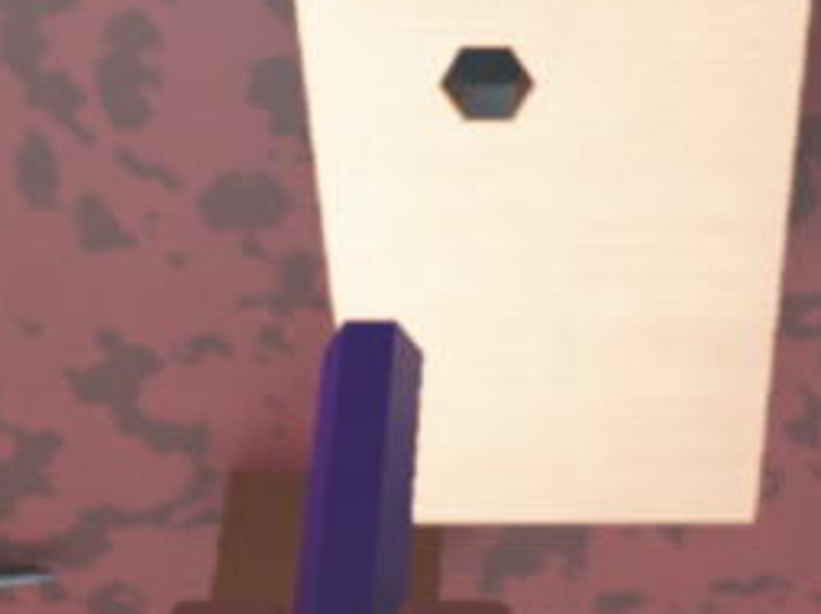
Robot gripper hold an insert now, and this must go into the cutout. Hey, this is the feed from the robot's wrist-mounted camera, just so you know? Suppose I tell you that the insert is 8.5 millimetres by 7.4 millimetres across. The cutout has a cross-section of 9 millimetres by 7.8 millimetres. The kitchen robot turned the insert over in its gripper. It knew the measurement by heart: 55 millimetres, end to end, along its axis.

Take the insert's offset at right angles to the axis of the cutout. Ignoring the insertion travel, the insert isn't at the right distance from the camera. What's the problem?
It's too far from the camera.

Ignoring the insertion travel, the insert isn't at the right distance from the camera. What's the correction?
Bring it closer to the camera.

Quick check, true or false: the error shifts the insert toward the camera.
False

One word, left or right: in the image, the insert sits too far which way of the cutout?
left

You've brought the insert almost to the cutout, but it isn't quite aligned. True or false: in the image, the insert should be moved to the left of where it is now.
False

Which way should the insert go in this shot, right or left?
It should go right.
